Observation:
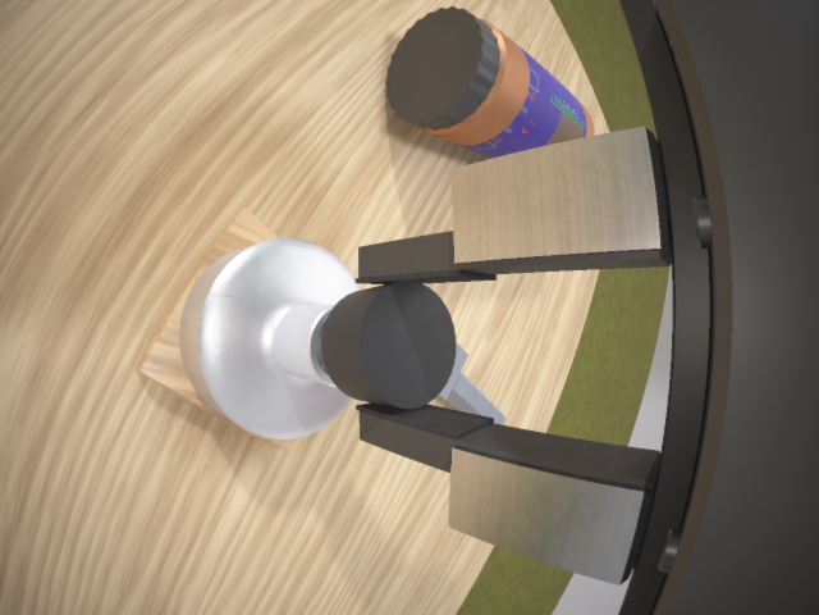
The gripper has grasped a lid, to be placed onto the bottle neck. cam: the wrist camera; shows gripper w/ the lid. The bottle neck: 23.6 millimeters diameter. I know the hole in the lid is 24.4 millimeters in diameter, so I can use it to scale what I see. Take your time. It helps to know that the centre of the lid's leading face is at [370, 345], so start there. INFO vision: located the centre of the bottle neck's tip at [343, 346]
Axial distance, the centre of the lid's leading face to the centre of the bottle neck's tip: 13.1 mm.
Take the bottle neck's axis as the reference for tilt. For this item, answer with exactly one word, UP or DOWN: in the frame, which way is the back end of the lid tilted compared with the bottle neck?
UP
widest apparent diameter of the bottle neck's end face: 81 px
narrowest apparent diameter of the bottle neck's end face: 63 px
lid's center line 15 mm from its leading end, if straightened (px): [415, 350]
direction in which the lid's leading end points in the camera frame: [-0.64, 0.09, 0.76]
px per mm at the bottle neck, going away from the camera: 2.8
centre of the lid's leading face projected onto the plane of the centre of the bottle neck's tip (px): [338, 341]
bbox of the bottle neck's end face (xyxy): [310, 305, 373, 386]
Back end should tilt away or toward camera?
away
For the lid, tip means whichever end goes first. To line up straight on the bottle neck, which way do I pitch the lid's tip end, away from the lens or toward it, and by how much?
Toward the lens, 8°
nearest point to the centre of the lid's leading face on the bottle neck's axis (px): [375, 350]
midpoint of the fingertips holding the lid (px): [376, 343]
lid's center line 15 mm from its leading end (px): [409, 344]
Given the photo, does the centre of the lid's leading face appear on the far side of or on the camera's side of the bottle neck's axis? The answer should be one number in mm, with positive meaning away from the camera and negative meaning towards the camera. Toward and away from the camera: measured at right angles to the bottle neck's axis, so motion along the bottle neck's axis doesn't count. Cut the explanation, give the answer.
-2.1
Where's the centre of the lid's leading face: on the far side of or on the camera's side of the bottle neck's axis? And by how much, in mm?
camera's side, 2.1 mm
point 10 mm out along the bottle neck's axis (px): [367, 349]
